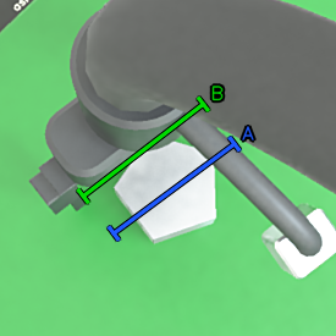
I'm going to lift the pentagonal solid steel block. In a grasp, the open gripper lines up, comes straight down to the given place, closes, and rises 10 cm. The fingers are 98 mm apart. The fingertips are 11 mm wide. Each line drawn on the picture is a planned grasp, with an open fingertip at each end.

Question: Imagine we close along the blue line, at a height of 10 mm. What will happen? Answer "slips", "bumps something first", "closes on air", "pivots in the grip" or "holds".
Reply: holds
